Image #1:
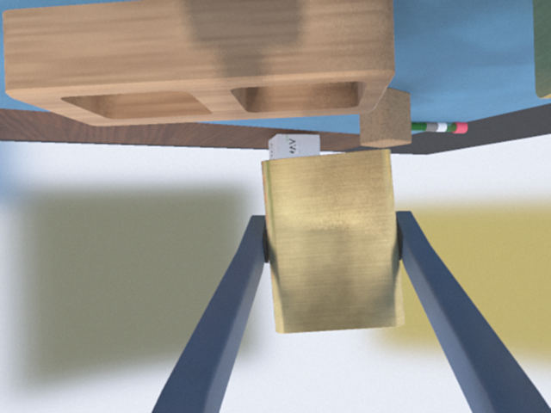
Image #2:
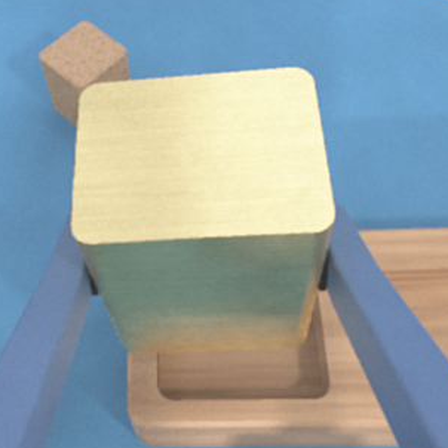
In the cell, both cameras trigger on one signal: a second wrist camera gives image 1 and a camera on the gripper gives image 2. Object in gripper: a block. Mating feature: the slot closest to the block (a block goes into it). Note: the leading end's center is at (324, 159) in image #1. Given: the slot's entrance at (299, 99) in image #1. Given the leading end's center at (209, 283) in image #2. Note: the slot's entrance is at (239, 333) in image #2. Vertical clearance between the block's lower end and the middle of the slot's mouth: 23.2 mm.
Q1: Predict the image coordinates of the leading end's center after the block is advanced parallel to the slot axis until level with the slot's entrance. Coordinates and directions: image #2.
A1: (208, 314)
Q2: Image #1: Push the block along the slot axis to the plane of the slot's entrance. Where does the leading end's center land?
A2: (322, 101)
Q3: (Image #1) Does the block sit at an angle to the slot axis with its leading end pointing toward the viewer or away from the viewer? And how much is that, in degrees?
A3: toward, 1°
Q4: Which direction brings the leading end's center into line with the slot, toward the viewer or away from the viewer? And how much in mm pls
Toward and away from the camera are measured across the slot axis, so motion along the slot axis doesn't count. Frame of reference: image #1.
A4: toward, 6.0 mm
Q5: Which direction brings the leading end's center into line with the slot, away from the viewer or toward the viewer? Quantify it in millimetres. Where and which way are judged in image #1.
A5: toward, 6.0 mm
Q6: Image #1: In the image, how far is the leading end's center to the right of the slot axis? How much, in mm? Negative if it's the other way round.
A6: +8.8
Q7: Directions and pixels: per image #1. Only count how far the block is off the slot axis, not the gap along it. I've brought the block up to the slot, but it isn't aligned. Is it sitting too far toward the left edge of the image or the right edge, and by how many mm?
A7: The right edge, 8.8 mm
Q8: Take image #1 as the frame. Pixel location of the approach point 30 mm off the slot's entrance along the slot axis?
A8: (302, 176)
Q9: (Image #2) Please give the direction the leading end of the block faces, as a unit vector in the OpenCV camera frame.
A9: [0.13, 0.51, 0.85]
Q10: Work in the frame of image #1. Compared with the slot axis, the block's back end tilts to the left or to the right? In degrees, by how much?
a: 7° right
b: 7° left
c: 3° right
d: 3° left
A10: c
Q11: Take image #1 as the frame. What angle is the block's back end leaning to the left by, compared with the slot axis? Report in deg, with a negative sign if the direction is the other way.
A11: -3
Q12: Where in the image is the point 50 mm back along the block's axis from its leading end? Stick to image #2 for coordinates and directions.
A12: (200, 186)
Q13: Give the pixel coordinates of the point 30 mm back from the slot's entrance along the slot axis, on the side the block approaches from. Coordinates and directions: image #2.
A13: (245, 294)
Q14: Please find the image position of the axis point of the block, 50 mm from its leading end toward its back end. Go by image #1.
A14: (334, 283)
